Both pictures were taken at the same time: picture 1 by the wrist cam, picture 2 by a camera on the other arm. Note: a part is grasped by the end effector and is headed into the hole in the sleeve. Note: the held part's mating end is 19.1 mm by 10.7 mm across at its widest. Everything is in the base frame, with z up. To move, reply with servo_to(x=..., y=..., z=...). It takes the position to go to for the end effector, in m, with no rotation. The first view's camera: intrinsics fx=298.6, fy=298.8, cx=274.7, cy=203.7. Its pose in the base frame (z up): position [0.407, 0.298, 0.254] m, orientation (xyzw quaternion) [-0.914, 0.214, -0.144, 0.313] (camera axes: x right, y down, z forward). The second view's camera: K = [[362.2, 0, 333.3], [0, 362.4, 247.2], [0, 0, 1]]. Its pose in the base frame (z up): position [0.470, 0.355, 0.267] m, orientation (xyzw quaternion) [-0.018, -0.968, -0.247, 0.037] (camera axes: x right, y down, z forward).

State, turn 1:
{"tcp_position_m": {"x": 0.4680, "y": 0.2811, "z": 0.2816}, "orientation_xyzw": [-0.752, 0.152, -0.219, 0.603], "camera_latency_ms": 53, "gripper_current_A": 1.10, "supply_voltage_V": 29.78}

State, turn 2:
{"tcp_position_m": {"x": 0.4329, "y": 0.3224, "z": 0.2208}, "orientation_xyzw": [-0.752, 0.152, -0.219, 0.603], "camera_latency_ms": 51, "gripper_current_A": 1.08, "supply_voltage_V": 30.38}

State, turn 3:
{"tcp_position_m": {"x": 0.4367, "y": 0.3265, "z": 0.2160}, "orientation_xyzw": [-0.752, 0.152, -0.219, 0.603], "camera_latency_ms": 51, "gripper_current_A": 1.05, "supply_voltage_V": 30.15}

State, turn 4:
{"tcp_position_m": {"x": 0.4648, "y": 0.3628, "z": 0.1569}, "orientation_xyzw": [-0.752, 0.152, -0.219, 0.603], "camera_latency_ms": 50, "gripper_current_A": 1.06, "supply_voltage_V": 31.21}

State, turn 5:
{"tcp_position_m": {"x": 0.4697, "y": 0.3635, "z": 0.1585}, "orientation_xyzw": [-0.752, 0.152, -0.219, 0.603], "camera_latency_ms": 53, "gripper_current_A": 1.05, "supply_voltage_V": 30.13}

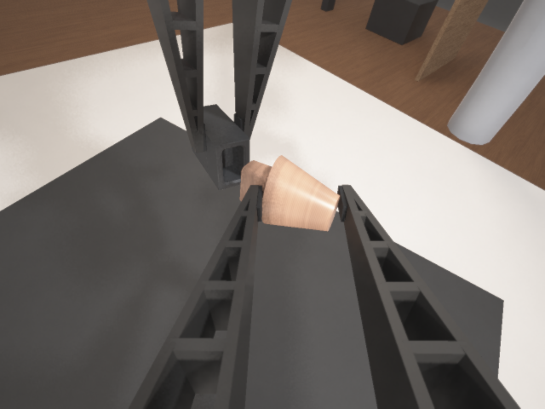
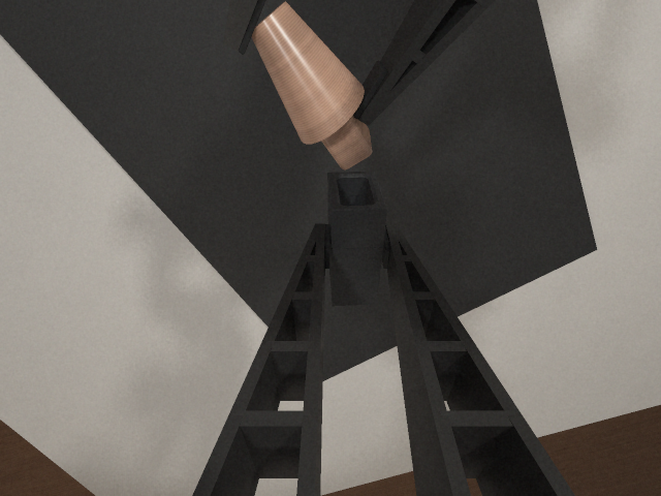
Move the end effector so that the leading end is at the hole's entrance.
servo_to(x=0.4697, y=0.3772, z=0.1560)
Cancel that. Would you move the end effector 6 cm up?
servo_to(x=0.4697, y=0.3635, z=0.2185)
